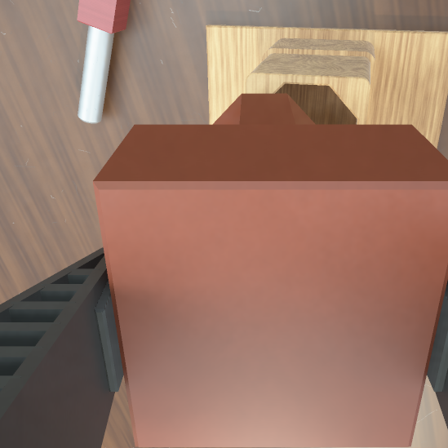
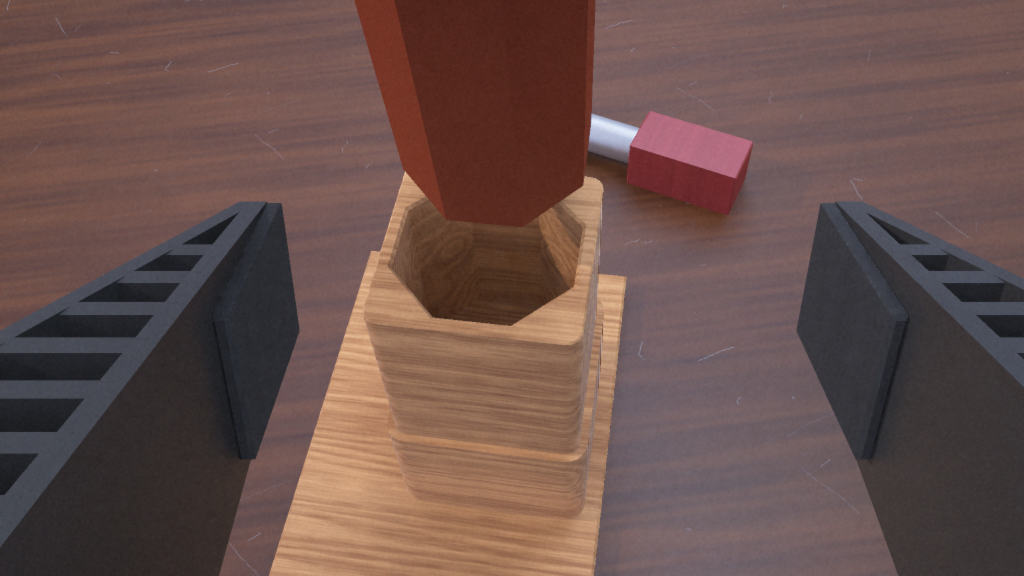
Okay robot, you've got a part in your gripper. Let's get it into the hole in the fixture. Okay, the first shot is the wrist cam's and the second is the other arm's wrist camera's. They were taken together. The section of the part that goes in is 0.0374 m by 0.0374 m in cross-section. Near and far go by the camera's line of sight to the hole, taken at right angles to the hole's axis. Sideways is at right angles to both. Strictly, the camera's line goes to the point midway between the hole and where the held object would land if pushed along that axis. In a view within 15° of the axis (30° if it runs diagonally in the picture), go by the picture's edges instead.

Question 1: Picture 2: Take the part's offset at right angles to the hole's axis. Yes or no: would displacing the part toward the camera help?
Yes

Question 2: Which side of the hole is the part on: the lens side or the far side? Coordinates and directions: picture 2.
the far side

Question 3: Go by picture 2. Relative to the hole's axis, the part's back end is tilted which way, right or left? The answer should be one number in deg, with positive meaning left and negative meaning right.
2

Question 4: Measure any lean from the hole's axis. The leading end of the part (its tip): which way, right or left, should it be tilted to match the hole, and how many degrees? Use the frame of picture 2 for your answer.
Left, 2°

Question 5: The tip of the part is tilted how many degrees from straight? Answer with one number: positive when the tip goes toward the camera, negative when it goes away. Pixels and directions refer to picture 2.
-11°

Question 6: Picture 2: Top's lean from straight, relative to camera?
11° toward the camera.
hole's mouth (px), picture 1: (303, 138)
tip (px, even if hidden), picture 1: (263, 146)
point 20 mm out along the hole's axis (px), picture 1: (297, 154)
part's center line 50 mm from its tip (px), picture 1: (267, 197)
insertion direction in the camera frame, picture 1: [0.18, -0.52, 0.83]
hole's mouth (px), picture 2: (488, 245)
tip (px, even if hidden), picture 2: (498, 149)
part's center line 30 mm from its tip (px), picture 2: (486, 55)
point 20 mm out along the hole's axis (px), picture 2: (481, 181)
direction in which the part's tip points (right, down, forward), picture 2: [0.05, 0.43, 0.90]
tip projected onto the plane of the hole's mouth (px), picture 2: (502, 201)
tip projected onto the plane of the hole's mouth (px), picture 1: (270, 134)
